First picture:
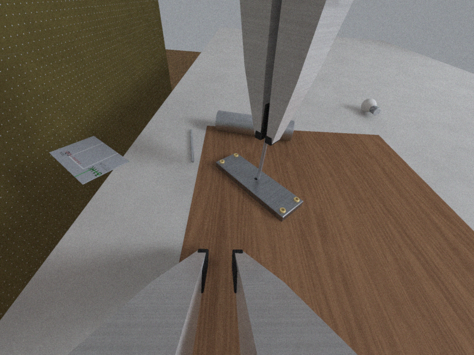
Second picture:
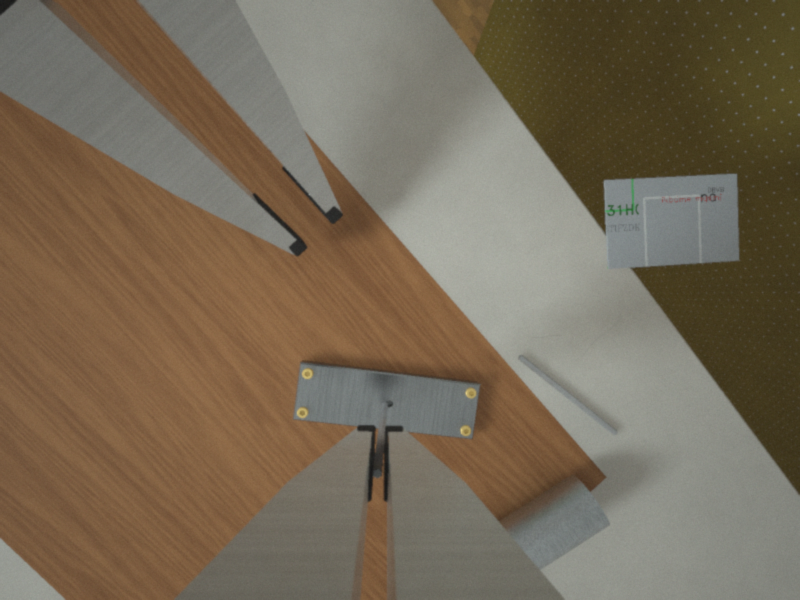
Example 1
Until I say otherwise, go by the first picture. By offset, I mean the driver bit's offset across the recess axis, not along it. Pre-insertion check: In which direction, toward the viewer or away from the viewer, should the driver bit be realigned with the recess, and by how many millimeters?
Away from the viewer, 2 mm

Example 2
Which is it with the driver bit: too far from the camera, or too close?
Too close to the camera, 2 mm.

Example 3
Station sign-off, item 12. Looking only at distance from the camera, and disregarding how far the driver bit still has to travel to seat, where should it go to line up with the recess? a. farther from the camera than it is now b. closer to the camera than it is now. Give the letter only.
a

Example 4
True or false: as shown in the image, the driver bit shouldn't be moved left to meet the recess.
False

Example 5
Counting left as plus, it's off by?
-2 mm

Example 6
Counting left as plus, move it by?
2 mm
